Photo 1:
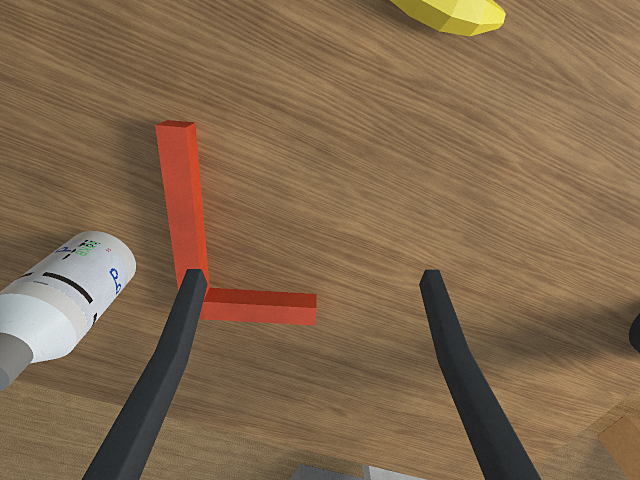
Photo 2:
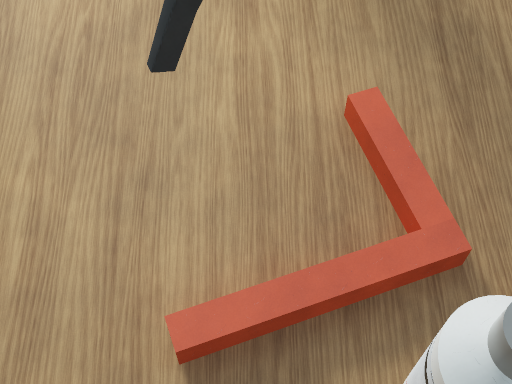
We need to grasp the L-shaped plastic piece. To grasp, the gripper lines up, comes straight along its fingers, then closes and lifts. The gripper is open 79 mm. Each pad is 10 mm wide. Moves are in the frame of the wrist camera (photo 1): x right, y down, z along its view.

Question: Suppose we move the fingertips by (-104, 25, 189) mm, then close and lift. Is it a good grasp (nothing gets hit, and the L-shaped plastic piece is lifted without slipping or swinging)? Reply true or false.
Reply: false
